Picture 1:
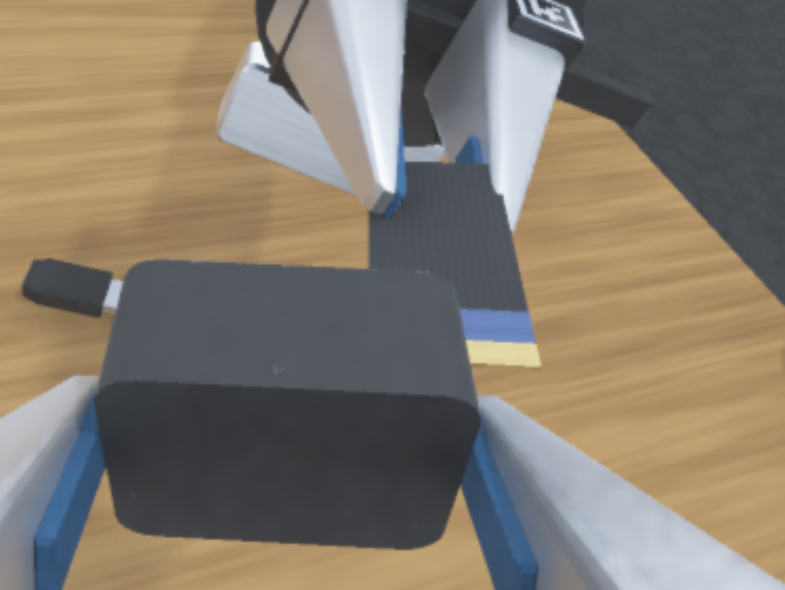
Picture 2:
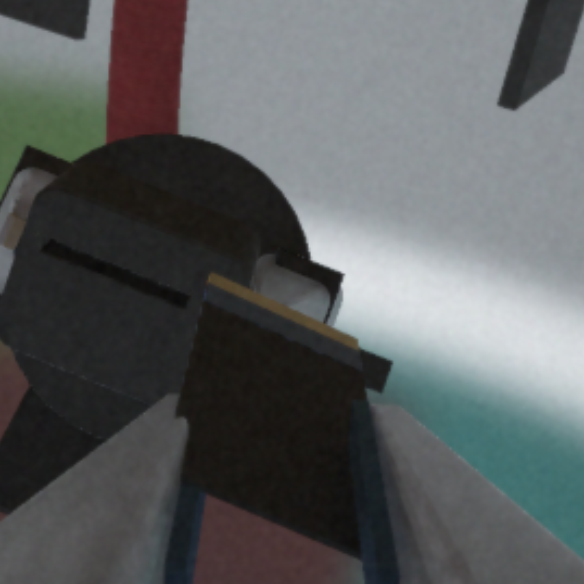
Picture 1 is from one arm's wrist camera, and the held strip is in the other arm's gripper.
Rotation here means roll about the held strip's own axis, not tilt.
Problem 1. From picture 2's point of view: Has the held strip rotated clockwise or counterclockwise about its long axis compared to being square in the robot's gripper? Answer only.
Clockwise
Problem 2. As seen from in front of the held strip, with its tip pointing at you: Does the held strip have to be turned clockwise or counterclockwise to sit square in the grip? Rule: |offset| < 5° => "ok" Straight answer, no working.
Clockwise
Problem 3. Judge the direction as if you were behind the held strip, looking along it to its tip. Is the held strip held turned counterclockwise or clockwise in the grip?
Clockwise
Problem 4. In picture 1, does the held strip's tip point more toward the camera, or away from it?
Toward
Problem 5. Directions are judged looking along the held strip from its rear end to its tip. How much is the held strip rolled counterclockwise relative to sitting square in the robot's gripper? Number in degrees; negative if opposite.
-23
